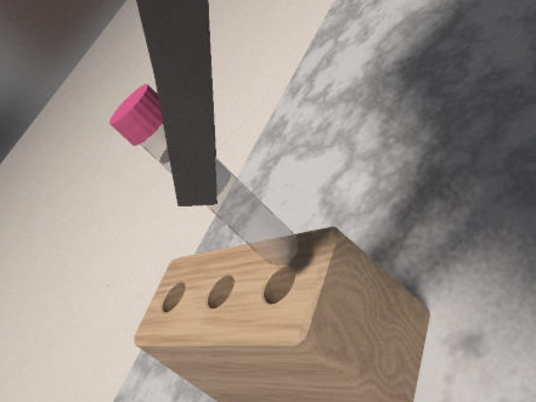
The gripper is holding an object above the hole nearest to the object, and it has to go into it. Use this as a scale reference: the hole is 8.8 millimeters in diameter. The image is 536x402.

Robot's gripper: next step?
Tilt the object's back end 3° toward the bottom of the picture, pivoting on its tip. Move the object 6 mm toward the bottom of the picture and 3 mm to the far side. Then guide it straight in.
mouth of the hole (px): x=277, y=284
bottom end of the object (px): x=289, y=256
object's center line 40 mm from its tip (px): x=152, y=126
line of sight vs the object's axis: 58°
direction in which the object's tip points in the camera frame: [0.69, 0.67, 0.29]
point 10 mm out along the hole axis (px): x=244, y=257
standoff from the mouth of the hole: 4 mm
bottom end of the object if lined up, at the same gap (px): x=266, y=274
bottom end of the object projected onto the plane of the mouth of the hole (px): x=301, y=266
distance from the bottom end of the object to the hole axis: 7 mm
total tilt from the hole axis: 3°
